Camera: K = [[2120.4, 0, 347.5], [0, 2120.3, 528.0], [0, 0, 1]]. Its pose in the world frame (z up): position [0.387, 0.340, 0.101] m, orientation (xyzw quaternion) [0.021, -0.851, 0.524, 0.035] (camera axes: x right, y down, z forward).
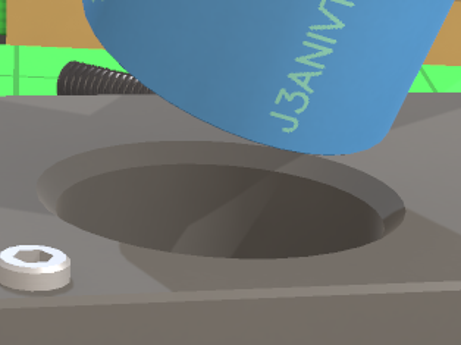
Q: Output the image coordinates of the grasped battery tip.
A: (238, 59)
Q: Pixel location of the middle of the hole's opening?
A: (222, 195)
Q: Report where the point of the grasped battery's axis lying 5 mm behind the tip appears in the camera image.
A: (257, 15)
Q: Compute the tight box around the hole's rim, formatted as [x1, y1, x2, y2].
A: [56, 146, 385, 251]
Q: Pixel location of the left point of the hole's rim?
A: (56, 183)
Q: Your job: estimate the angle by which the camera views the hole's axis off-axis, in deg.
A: 72
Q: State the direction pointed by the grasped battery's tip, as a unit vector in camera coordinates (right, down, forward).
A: [-0.40, 0.72, 0.56]
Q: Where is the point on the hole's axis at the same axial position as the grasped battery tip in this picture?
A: (229, 61)
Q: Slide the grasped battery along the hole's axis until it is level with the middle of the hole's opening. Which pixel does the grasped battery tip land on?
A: (230, 192)
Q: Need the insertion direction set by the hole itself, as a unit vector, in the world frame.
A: [0.00, 0.00, -1.00]
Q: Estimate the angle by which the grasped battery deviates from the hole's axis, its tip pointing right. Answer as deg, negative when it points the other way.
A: -19
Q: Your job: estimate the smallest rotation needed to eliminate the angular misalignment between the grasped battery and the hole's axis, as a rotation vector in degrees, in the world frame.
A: [11, 19, 0]
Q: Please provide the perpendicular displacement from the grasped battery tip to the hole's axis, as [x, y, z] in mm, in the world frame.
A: [0.8, 1.1, 0.0]
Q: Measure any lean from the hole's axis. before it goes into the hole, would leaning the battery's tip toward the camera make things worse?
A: no
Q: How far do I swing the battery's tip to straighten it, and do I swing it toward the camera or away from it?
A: 12°, toward the camera
